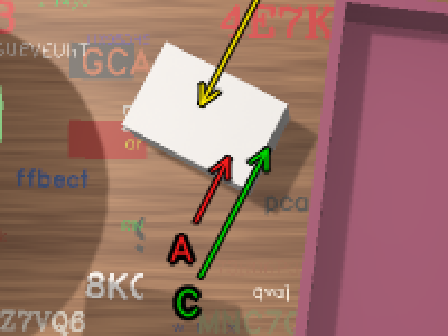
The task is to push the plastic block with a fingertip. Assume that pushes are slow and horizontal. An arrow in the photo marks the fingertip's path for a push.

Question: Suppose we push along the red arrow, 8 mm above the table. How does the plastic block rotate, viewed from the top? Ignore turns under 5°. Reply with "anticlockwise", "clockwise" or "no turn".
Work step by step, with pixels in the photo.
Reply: The push goes from [196, 221] to [227, 158].
In the photo, it goes mostly up.
The center of mass is at [209, 121].
The push's line passes right of the center of mass.
Pushing up, right of the center of mass, turns it counterclockwise.
Answer: anticlockwise
